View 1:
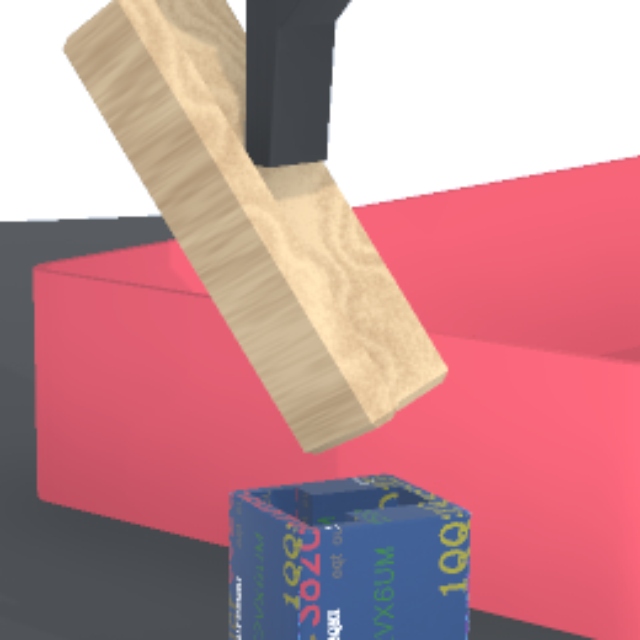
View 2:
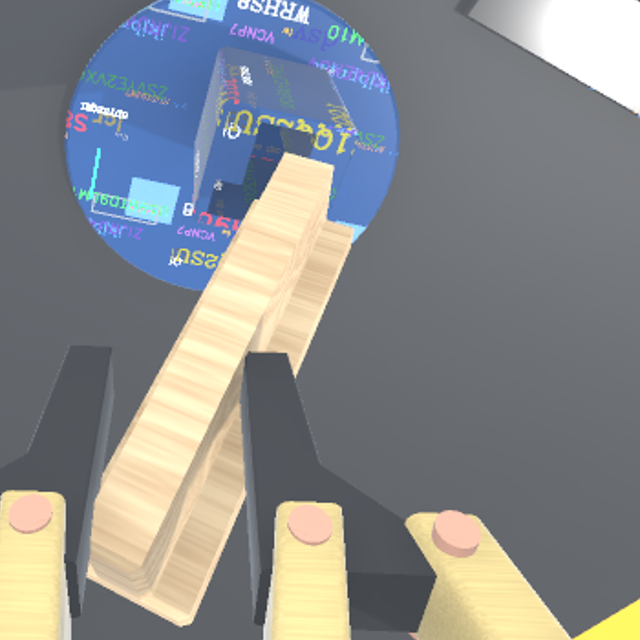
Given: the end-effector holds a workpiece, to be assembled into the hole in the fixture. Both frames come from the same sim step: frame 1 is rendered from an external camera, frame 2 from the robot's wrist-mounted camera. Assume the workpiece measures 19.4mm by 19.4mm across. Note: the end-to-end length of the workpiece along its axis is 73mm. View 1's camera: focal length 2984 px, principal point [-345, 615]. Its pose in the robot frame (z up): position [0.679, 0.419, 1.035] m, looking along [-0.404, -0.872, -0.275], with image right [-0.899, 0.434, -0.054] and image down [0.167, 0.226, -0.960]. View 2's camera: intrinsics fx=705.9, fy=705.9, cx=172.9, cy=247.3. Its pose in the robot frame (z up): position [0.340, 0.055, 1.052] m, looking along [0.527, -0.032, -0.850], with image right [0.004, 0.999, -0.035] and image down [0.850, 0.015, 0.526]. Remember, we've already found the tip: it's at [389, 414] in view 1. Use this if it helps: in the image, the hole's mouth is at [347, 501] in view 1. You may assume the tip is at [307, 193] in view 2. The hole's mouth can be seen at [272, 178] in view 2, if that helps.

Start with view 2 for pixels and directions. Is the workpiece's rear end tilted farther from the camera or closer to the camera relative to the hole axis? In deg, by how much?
farther, 13°
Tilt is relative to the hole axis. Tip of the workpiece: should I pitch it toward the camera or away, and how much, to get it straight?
Away, 13°
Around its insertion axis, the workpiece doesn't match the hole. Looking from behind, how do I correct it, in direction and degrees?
Clockwise by 12°
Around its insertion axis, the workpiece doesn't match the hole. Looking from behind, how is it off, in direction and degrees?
Counter-clockwise by 12°
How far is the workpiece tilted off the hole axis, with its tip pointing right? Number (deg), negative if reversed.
29
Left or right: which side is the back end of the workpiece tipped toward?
Left
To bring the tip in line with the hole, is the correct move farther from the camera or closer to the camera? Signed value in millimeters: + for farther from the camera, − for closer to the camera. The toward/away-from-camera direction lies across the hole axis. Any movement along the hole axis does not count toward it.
2
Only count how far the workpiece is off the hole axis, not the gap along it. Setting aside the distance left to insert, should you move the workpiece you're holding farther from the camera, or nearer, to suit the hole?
Farther
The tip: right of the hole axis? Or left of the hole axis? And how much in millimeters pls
right, 6 mm
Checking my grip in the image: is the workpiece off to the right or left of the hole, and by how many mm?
Right, 6 mm
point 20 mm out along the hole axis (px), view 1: [348, 370]
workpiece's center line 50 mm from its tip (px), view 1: [214, 123]
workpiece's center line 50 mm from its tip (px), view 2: [190, 428]
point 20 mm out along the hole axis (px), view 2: [282, 228]
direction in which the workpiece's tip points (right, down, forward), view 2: [0.44, -0.72, 0.54]
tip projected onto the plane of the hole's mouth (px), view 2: [298, 161]
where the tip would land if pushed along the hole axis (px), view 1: [388, 504]
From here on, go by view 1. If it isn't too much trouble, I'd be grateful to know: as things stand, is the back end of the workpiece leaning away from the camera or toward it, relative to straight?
Away
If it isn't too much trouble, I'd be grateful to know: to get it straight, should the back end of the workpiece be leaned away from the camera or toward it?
Toward
